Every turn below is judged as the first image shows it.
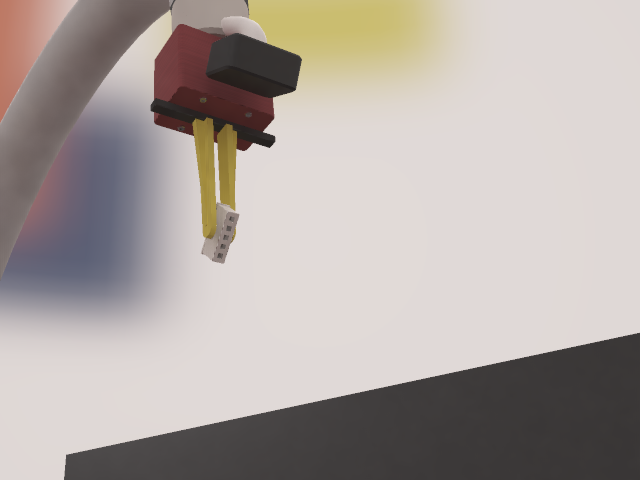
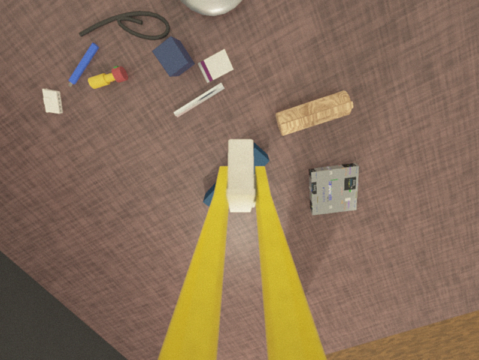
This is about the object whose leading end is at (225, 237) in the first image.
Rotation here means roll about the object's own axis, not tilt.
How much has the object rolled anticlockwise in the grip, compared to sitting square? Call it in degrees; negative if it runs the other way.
1
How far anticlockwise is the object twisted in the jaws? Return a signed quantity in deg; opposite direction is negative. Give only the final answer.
1
